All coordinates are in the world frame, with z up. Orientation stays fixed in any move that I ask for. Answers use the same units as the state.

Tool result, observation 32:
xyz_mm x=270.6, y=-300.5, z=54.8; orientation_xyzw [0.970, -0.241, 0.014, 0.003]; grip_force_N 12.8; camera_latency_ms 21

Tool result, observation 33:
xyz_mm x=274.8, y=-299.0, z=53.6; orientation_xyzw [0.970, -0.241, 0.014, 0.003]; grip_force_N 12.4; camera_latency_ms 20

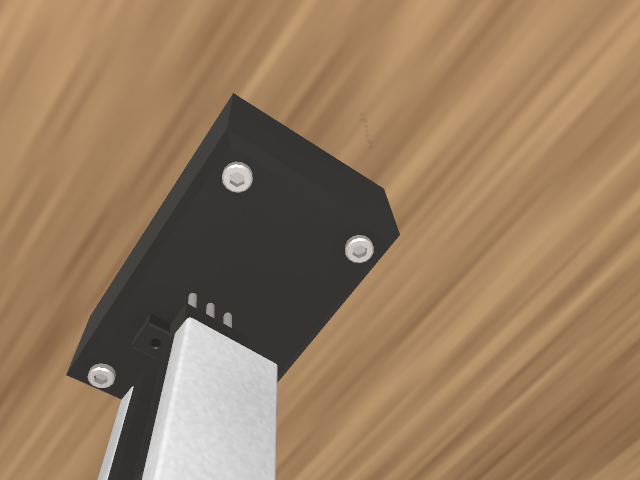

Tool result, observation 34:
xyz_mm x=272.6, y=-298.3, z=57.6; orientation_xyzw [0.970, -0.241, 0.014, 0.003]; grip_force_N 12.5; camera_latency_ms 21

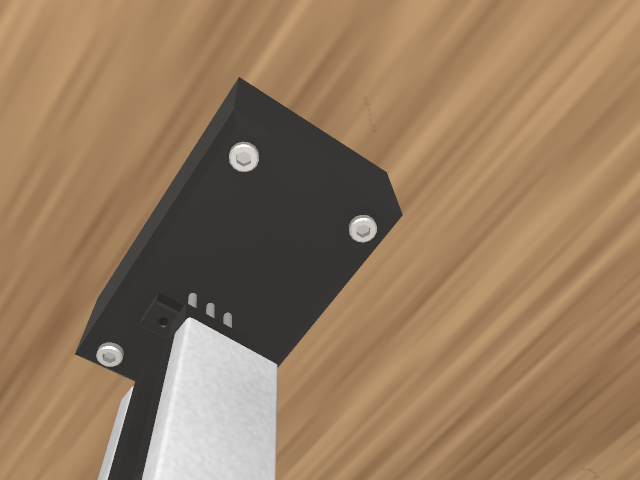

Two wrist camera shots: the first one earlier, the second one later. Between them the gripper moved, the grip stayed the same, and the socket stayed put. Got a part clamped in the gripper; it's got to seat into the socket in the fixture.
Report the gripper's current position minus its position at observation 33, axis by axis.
x=-2.2, y=0.7, z=4.0
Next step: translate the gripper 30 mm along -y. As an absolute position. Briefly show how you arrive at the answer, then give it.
Now at x=272.6, y=-298.3, z=57.6
Move by x=0.0, y=-30.0, z=0.0
x: 272.6 + 0.0 = 272.6
y: -298.3 - 30.0 = -328.3
z: 57.6 + 0.0 = 57.6
So: x=272.6, y=-328.3, z=57.6
